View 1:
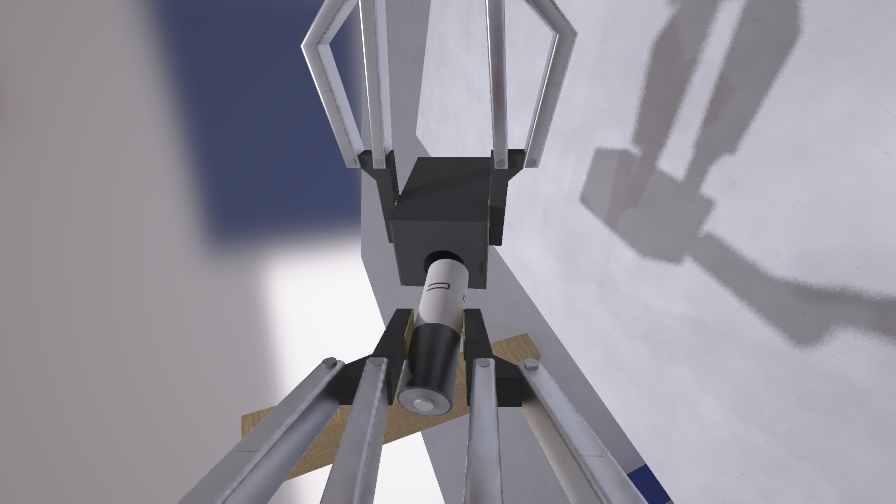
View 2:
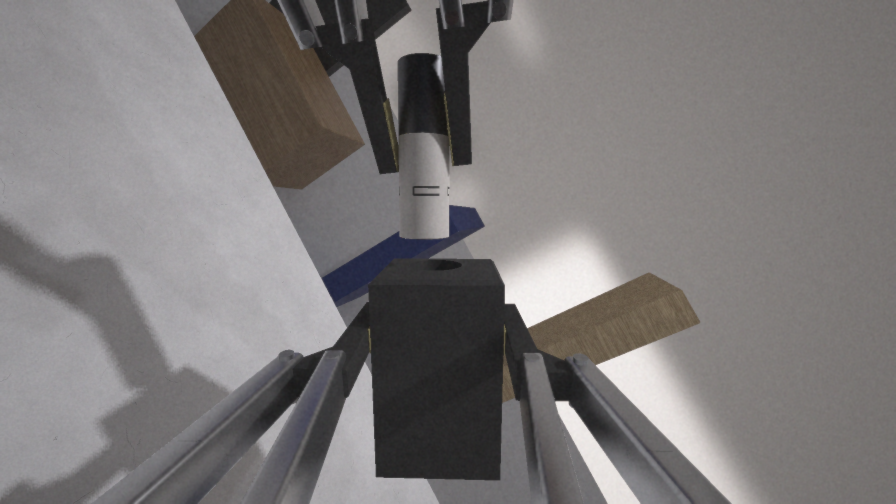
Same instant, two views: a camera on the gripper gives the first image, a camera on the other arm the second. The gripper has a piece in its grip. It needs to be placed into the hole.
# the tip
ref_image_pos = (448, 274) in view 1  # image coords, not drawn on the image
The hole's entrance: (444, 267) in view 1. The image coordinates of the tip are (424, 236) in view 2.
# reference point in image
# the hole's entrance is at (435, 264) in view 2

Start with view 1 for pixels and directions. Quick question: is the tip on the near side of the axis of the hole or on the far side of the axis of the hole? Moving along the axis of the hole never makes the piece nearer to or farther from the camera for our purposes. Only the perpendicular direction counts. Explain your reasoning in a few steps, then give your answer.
View 1: tip at (448, 274), hole at (444, 267)
View 2: tip at (424, 236), hole at (435, 264)
Let g be the gap along the axis, d the offset away from view 1's camera, and s the offset to the right in view 1
s ≈ 2.8 mm
In view 1 it looks 3.0 mm out along the axis: 0.65 g + 0.76 d - 0.01 s = 3.0
In view 2 it looks 12.0 mm out along the axis: 0.98 g + 0.19 d + 0.05 s = 12.0
Solving: g = 13.6 mm, d = -7.6 mm
Answer: near side
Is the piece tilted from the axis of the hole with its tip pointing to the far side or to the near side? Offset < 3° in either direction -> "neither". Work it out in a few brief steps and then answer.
Tip at (448, 274)
50 mm back along its center line: (433, 356)
If it were straight, that would be at (433, 354)
The difference has a component of 1.8 px to the far side
At about 1.48 px/mm, that's 1.8 / 1.48 = 1.2 mm
Its tail end leans asin(1.2 / 50) = 1° that way, so its tip points to the near side
Answer: neither
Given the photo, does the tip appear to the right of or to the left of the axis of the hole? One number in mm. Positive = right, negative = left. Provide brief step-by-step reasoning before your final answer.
Tip at (448, 274), hole at (444, 267)
Gap along the axis ≈ 13.6 mm
Pushed straight in, it lands at (451, 257)
Its miss has a component of 5.1 px right
Scale that way ≈ 1.81 px/mm
Offset = 5.1 / 1.81 = 2.8 mm
Answer: 2.8
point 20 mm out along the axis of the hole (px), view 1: (439, 292)
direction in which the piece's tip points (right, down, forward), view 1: [0.13, -0.63, 0.77]
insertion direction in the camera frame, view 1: [0.12, -0.61, 0.78]
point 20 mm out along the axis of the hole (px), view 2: (435, 220)
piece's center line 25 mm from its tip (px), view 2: (424, 177)
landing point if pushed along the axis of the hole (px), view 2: (424, 268)
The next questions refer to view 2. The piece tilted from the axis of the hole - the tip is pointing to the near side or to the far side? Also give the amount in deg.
1° to the near side
